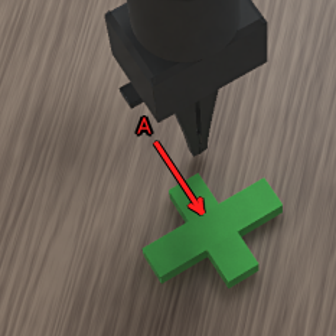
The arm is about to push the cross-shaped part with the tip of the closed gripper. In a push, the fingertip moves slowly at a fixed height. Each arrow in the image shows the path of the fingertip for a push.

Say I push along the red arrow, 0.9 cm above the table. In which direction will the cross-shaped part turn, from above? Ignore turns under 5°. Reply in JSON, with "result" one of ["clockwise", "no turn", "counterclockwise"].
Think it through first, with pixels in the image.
The push goes from (156, 143) to (201, 212).
In the image, it goes mostly down.
The center of mass is at (213, 230).
The push's line passes through the center of mass.
Pushing down, through the center of mass, slides it with almost no turn.
Answer: {"result": "no turn"}
